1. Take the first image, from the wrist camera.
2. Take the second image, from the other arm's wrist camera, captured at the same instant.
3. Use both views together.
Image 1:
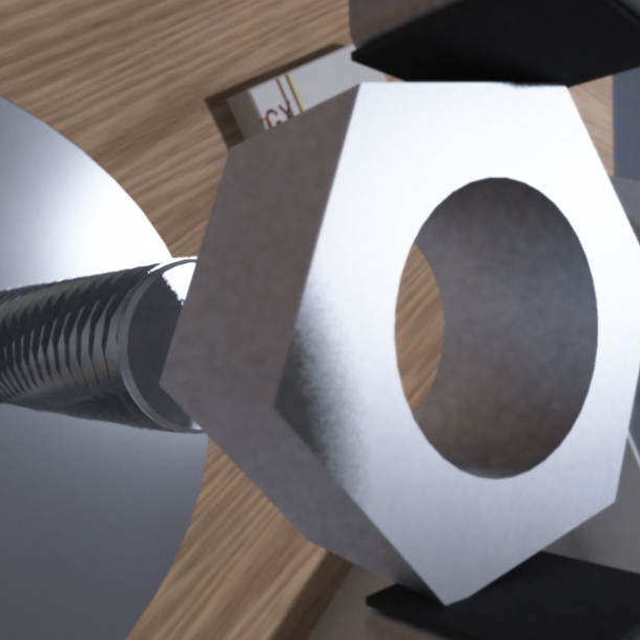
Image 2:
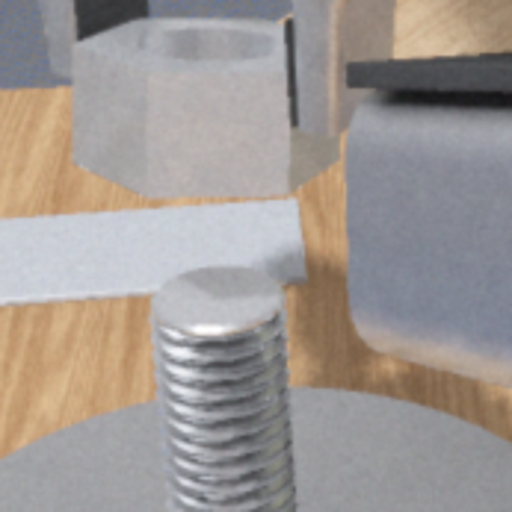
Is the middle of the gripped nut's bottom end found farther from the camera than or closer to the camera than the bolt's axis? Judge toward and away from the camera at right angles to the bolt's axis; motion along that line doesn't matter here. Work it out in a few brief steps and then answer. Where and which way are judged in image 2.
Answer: Image 2: leading end at [208, 162], bolt at [216, 295]
Image 1: leading end at [360, 328], bolt at [206, 345]
Let g be the gap along the axis, d the offset away from image 2's camera, and s the offset to the right in image 2
s ≈ 0.1 mm
In image 2 it looks 22.0 mm out along the axis: 0.88 g + 0.48 d = 22.0
In image 1 it looks 15.8 mm out along the axis: 0.54 g - 0.64 d - 0.54 s = 15.8
Solving: g = 26.4 mm, d = -2.5 mm
Final answer: Closer
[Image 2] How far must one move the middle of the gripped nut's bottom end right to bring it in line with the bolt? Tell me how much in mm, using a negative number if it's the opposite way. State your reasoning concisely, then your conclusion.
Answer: Leading end at [208, 162], bolt at [216, 295]
Gap along the axis ≈ 26.4 mm
Pushed straight on, it lands at [218, 302]
Its miss has a component of 0.8 px right
Scale that way ≈ 5.85 px/mm
Offset = 0.8 / 5.85 = 0.1 mm
Final answer: -0.1
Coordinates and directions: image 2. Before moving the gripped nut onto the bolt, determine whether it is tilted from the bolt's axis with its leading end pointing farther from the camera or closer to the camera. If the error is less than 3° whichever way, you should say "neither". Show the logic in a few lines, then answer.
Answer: If it were straight, the gripped nut would be seen about 65° from end-on
It's seen about 74° from end-on
Its tail end leans 74 - 65 = 9° farther from the camera, so its leading end points closer to the camera
Final answer: Closer
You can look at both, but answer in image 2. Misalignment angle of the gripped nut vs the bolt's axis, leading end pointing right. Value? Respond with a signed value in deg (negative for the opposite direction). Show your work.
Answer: Leading end at [208, 162]
20 mm back along its center line: [210, 46]
If it were straight, that would be at [200, 51]
The difference has a component of 10.4 px right
At about 6.16 px/mm, that's 10.4 / 6.16 = 1.7 mm
Its tail end leans asin(1.7 / 20) = 5° that way, so its leading end points left
Final answer: -5
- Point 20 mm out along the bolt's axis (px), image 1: [306, 345]
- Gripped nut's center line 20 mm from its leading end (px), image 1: [506, 328]
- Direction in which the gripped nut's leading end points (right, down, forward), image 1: [-0.60, -0.02, 0.80]
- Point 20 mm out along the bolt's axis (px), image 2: [209, 191]
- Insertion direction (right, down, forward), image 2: [0.04, 0.93, 0.35]
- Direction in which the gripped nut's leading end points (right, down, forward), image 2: [-0.03, 0.98, 0.21]
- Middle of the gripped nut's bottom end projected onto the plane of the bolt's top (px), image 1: [218, 332]
